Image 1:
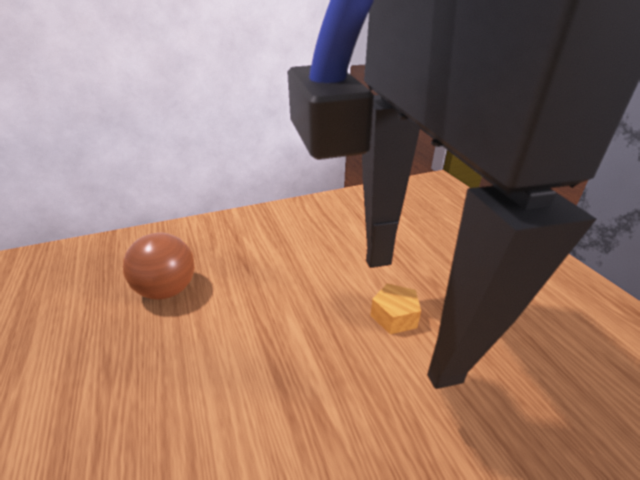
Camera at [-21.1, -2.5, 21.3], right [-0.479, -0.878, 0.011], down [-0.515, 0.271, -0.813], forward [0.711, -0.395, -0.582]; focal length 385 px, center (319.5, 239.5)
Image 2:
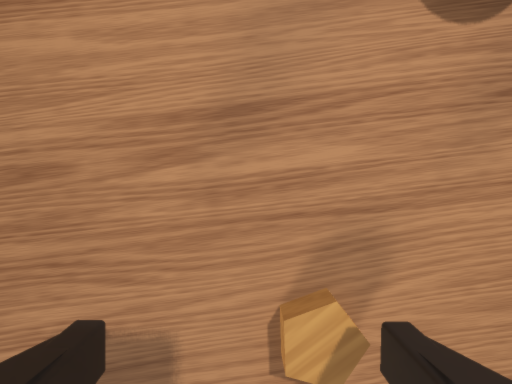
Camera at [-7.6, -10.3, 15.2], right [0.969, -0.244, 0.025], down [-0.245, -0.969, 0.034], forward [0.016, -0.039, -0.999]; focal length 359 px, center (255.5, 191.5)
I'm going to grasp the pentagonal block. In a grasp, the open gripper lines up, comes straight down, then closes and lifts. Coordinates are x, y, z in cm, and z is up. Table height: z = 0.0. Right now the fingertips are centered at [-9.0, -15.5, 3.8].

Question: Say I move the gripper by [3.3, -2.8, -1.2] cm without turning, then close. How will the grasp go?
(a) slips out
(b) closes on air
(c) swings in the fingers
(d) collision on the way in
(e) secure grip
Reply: b

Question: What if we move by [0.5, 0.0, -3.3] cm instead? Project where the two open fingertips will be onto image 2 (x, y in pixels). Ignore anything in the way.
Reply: [148, 306] and [361, 307]

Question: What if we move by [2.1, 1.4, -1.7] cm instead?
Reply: [170, 272] and [408, 275]

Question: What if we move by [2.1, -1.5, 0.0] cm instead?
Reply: [182, 374] and [452, 374]

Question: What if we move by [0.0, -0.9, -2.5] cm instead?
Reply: [137, 338] and [361, 339]
